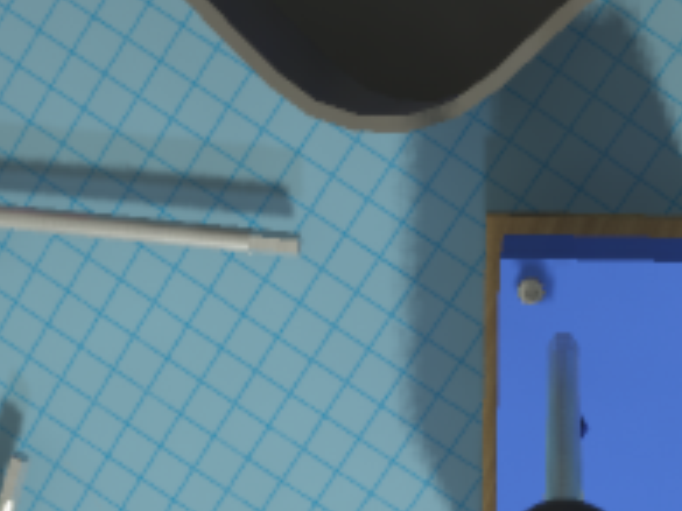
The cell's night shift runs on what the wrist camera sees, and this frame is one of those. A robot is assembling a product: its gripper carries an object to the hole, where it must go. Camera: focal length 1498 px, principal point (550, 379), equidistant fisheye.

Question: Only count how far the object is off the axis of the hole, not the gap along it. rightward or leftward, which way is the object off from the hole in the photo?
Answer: leftward

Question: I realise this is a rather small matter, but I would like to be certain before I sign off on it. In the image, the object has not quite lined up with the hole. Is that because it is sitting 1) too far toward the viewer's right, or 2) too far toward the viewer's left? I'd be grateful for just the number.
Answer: 2

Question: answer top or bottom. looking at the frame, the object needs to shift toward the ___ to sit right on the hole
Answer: bottom

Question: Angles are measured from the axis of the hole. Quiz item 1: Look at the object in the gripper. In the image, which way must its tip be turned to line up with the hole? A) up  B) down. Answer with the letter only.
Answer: B

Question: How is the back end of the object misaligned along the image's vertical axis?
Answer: Tilted down

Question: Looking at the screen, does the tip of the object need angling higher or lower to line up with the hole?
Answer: Lower
